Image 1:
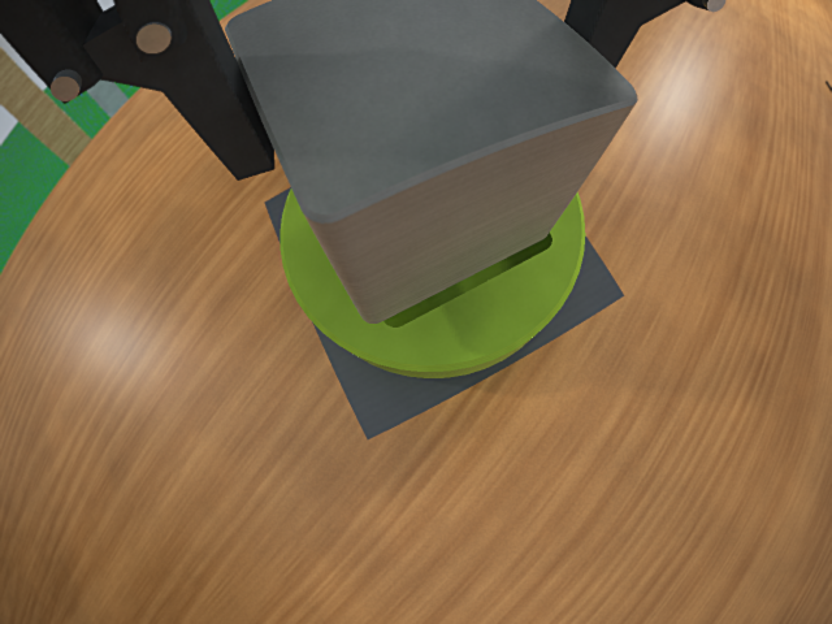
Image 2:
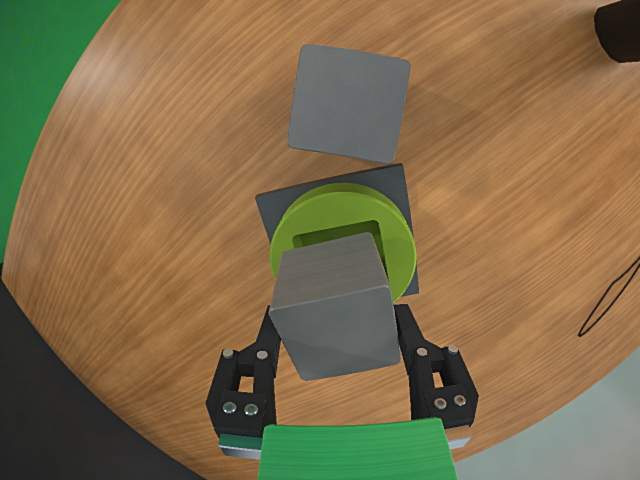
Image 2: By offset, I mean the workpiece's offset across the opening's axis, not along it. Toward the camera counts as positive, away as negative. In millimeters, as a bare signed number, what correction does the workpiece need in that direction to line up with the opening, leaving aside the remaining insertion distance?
1.8
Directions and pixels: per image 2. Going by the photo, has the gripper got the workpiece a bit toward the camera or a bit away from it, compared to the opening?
A bit away from the camera, 1.8 mm.
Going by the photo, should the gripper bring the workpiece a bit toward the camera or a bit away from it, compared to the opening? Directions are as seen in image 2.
A bit toward the camera, 1.8 mm.
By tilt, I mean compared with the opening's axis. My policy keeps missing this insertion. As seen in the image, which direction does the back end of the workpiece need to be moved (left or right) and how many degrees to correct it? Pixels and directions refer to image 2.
Left, 5 degrees
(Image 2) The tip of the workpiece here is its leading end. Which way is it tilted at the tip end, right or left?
left
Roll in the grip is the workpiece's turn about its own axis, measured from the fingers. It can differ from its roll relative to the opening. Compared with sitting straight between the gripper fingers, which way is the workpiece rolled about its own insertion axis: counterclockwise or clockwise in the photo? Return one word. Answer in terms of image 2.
counterclockwise
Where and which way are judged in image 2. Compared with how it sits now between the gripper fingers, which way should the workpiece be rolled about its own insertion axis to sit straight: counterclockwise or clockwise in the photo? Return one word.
clockwise
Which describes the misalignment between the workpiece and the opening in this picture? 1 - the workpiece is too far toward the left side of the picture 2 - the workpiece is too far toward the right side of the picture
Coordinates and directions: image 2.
1
